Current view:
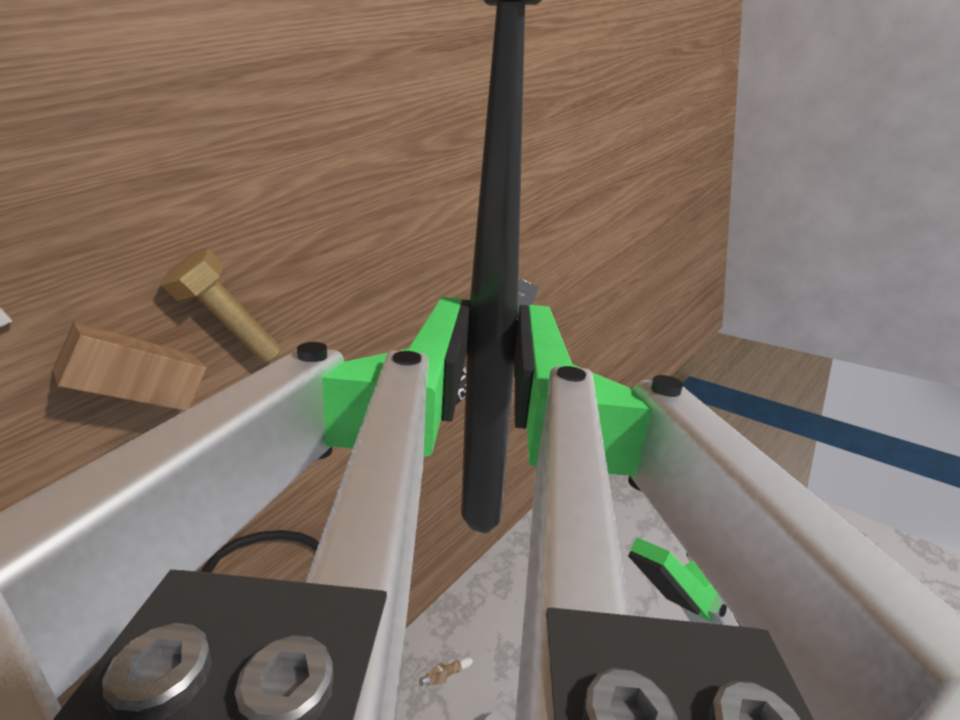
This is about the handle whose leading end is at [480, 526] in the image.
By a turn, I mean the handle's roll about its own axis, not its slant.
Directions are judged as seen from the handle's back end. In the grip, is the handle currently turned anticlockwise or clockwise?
clockwise
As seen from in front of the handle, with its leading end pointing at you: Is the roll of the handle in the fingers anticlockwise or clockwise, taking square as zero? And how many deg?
anticlockwise, 17.0 degrees
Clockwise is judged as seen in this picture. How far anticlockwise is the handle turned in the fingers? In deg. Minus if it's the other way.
-17.0
